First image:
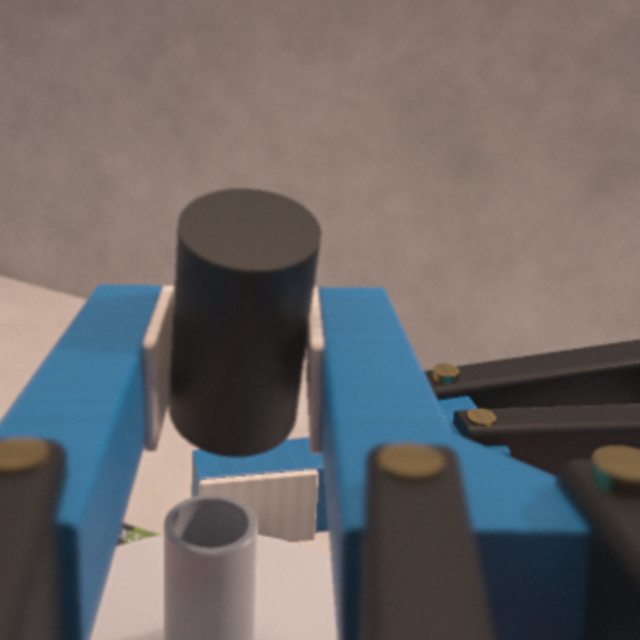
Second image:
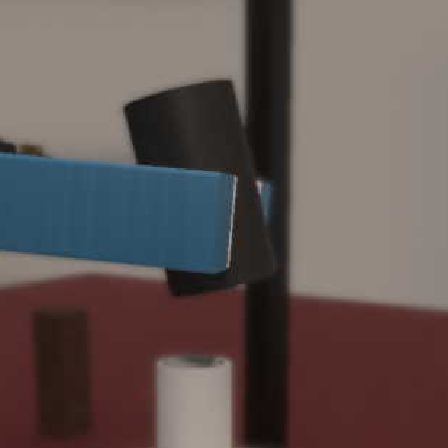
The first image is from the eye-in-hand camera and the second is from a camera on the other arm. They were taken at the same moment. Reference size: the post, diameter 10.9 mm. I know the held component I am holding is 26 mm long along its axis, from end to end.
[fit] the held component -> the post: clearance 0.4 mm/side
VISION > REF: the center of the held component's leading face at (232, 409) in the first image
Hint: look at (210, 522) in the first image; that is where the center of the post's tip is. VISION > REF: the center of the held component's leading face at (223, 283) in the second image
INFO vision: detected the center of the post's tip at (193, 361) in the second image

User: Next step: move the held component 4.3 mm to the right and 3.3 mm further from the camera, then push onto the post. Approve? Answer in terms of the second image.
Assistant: Not yet. That move goes the wrong way. Swing the held component's back end 14 deg to the right, pivoting on its leading end. Shift the held component 4.3 mm to the left and 3.3 mm further from the camera. Then guide it straight on.
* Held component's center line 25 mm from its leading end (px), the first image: (249, 234)
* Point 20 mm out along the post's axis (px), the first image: (212, 366)
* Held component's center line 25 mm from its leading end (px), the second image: (179, 101)
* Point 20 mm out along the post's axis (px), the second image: (192, 222)
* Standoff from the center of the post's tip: 11.7 mm
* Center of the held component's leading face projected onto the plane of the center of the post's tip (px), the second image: (223, 366)
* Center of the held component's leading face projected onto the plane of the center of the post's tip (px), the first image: (231, 496)
